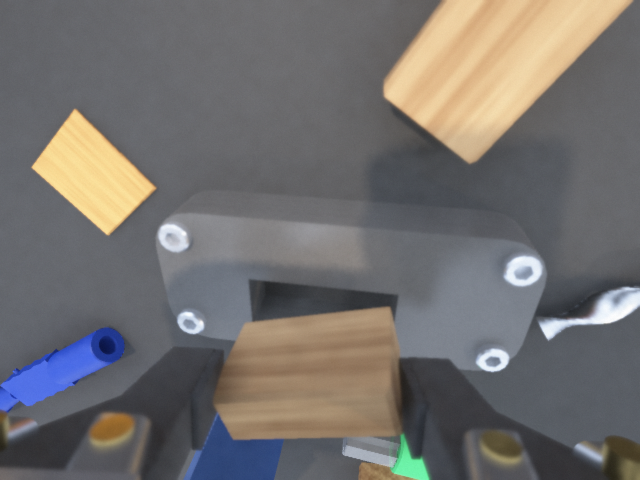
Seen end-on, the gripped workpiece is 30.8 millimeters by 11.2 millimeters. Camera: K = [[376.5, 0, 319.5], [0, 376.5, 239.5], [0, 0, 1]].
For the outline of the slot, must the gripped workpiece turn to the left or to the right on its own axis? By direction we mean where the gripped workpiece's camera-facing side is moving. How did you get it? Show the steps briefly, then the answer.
Across its leading end, its midline runs from (259, 339) to (390, 326)
Matched to the slot, that would run from (255, 324) to (391, 341)
So it's rolled about 16° to the left
Answer: Right
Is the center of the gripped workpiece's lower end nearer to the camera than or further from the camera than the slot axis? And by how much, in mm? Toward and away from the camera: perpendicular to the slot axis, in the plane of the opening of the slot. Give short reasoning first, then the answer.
Leading end at (321, 332), slot at (321, 310)
Gap along the axis ≈ 5.7 mm
Pushed straight in, it lands at (325, 315)
Its miss has a component of 4.0 px further from the camera
Scale that way ≈ 3.45 px/mm
Offset = 4.0 / 3.45 = 1.2 mm
Answer: Further, 1.2 mm
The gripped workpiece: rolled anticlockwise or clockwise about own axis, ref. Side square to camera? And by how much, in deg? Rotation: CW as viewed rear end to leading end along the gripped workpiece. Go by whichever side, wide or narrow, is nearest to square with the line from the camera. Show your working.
Across its leading end, its midline runs from (259, 339) to (390, 326)
Square to the camera, that would run from (255, 317) to (389, 349)
So it's rolled about 25° anticlockwise
Answer: Anticlockwise, 25 degrees
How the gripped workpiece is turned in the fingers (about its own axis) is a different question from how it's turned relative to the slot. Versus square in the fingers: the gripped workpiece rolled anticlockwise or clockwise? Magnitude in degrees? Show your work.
Across its leading end, its midline runs from (259, 339) to (390, 326)
Square in the fingers, that would run from (255, 323) to (390, 343)
So it's rolled about 18° anticlockwise
Answer: Anticlockwise, 18 degrees
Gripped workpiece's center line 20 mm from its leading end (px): (302, 416)
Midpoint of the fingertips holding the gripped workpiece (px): (310, 376)
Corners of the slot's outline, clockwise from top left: (248, 278), (398, 294), (391, 340), (252, 323)
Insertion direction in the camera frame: [0.15, -0.48, 0.86]
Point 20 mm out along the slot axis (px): (304, 383)
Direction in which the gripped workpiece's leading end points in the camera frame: [0.16, -0.48, 0.87]
